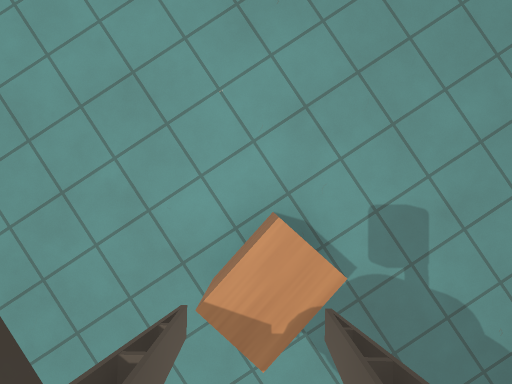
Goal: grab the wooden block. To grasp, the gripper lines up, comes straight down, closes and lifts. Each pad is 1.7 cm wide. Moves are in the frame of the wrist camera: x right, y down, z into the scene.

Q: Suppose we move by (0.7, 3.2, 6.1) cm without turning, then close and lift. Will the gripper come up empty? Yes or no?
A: Yes
